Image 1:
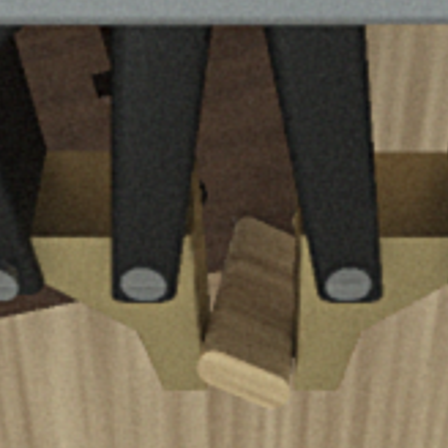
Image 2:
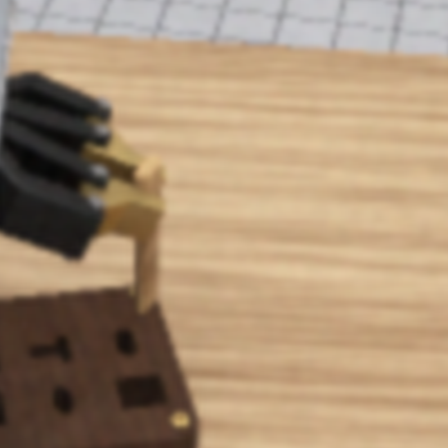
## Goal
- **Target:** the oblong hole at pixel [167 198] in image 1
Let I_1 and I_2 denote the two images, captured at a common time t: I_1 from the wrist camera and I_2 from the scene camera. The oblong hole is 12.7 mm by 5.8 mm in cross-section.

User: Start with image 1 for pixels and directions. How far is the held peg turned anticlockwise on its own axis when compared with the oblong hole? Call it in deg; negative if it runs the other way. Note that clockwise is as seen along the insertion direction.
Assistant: -37
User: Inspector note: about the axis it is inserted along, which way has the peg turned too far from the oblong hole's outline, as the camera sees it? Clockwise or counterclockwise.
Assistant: clockwise
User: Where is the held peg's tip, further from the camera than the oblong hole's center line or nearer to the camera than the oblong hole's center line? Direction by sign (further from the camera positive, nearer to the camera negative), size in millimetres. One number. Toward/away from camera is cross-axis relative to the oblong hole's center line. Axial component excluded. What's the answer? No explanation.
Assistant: 1
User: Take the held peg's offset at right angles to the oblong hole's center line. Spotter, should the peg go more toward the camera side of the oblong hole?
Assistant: Yes
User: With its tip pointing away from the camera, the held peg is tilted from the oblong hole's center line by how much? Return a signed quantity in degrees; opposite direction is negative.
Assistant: 0
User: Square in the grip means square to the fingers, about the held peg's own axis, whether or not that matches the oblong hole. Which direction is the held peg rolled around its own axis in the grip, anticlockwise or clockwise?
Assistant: Clockwise
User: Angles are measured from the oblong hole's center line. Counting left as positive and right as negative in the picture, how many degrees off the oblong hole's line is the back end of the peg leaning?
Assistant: 2°
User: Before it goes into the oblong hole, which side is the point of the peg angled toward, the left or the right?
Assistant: It's angled toward the right.
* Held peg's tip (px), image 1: (268, 239)
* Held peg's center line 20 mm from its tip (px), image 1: (259, 287)
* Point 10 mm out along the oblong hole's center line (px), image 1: (159, 219)
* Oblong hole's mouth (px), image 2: (125, 342)
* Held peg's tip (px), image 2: (146, 301)
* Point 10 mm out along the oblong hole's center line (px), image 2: (126, 314)
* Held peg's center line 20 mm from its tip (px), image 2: (147, 246)
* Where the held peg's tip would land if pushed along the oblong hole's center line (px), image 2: (146, 308)
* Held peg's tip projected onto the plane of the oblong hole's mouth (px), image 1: (268, 233)
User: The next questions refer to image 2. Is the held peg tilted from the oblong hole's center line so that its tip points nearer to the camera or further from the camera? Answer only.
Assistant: Further
